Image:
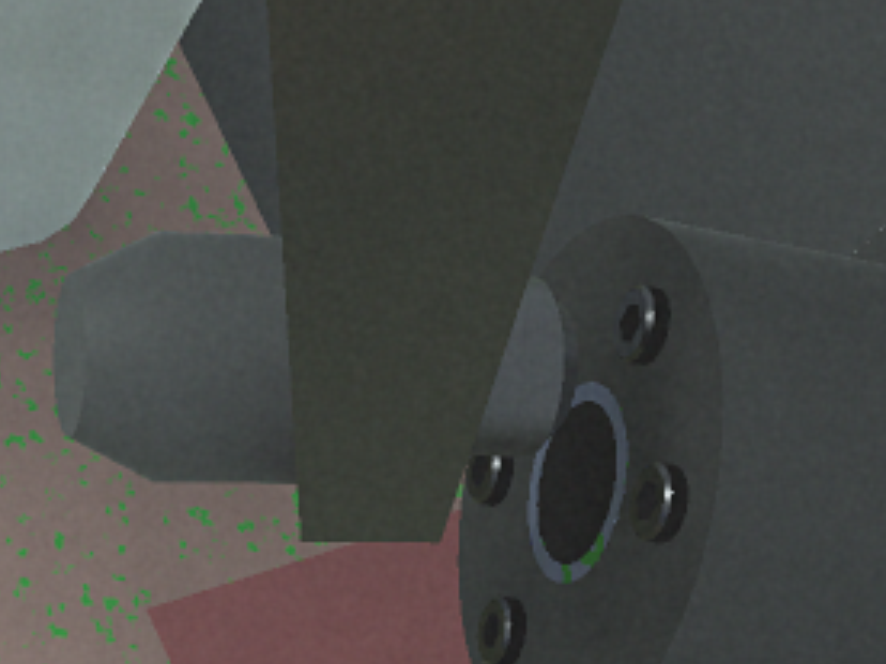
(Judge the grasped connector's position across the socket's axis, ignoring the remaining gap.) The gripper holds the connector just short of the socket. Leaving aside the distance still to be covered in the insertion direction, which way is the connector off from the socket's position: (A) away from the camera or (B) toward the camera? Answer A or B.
B

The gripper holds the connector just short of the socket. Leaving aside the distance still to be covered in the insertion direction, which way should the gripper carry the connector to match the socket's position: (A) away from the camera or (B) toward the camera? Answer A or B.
A

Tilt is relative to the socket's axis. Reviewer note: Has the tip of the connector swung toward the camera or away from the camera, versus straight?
The tip has swung 3° toward the camera.

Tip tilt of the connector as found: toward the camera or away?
As found, the tip is tilted 3° toward the camera.

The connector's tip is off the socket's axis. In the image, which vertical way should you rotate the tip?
Down

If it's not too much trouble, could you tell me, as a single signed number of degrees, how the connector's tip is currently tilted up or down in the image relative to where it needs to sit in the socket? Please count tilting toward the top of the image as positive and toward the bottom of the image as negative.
+7°

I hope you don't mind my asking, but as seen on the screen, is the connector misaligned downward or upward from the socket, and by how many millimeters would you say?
Upward, 9.4 mm

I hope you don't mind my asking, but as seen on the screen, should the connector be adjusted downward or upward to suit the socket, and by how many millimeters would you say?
Downward, 9.4 mm

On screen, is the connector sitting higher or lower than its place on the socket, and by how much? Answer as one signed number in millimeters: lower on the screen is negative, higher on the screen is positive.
+9.4 mm
